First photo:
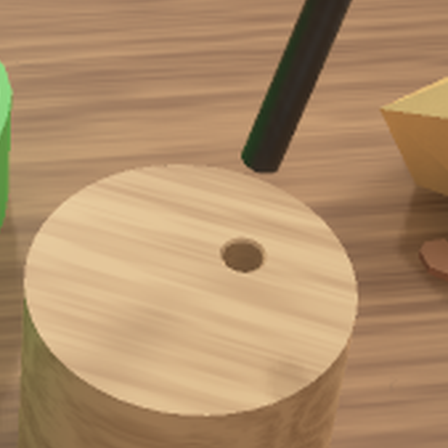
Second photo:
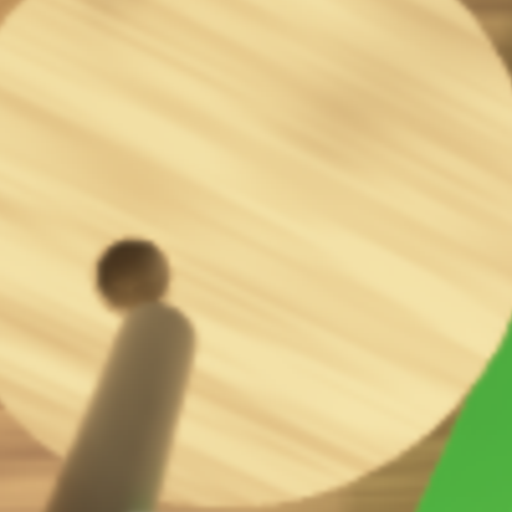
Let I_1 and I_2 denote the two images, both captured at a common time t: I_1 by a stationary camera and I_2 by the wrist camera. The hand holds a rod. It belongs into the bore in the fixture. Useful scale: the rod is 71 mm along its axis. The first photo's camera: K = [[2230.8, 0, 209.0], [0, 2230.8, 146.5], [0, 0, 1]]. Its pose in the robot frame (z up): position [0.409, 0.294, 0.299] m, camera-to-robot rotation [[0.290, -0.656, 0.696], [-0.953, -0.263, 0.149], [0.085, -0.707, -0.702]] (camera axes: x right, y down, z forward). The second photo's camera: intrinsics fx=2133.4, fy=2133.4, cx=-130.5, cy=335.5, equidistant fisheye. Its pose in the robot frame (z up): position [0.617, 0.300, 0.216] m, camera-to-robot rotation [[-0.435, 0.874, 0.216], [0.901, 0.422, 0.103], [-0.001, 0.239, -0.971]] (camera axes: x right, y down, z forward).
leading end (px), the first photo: (260,159)
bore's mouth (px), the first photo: (243,255)
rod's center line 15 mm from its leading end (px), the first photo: (291,86)
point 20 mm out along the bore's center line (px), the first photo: (256,165)
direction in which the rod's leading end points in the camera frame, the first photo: [-0.29, 0.71, 0.64]
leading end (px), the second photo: (156,342)
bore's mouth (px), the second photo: (134,275)
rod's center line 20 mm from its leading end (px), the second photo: (131,420)
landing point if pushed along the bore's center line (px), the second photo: (125,283)
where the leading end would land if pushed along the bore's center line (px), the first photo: (247,251)
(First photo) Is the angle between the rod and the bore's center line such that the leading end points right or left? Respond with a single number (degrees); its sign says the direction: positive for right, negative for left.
-11
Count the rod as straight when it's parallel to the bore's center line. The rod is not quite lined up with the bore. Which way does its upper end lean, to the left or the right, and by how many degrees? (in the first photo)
To the right, 11°
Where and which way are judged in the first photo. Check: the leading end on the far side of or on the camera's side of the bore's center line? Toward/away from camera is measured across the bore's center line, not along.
far side
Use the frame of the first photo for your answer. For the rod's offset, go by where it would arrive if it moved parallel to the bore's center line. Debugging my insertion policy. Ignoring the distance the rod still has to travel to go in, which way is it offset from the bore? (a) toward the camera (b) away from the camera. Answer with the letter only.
b
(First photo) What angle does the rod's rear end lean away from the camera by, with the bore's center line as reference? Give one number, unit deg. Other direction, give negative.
4
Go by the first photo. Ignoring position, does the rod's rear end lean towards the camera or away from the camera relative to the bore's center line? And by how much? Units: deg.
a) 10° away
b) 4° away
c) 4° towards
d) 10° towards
b
